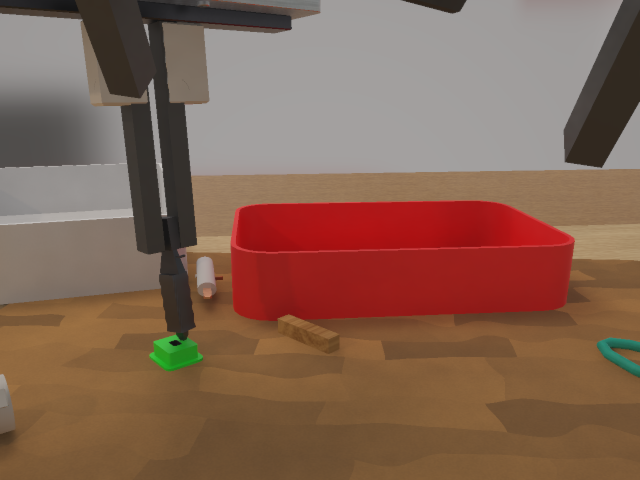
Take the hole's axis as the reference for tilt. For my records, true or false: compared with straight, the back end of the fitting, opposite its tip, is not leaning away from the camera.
False

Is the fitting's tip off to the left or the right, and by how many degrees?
The right, 5°

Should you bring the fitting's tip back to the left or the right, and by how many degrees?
The left, 5°

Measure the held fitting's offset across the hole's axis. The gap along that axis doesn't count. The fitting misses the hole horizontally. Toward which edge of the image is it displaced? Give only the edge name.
right

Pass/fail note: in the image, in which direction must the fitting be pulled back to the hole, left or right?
Left

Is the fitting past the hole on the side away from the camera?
Yes

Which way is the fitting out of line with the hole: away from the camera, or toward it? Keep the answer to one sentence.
It is out of line away from the camera.

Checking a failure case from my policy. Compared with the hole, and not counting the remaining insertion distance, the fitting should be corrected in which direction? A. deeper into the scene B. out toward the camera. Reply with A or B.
B
